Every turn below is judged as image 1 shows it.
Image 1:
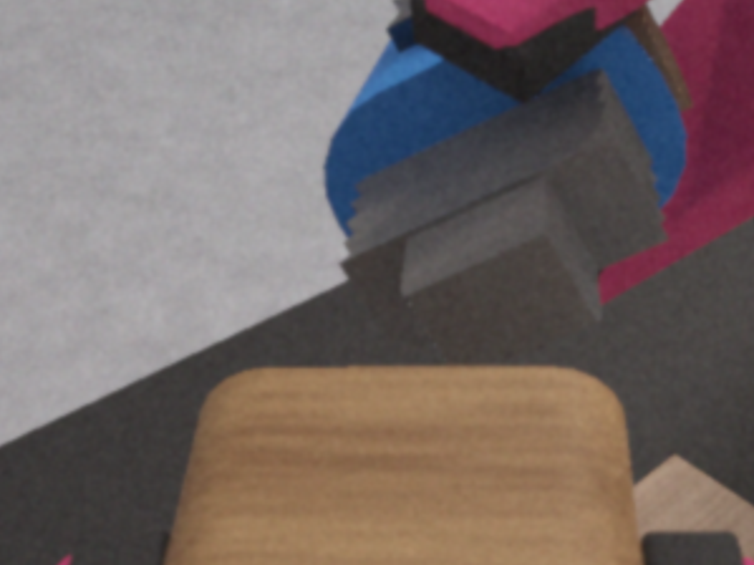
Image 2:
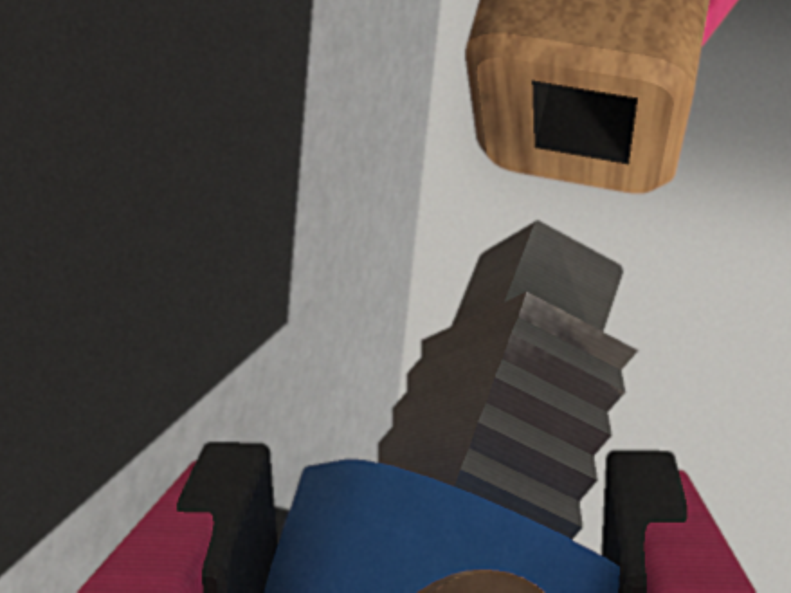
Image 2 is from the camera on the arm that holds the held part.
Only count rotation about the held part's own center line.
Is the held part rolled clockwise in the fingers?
no
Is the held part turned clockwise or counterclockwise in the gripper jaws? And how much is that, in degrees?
counterclockwise, 25 deg
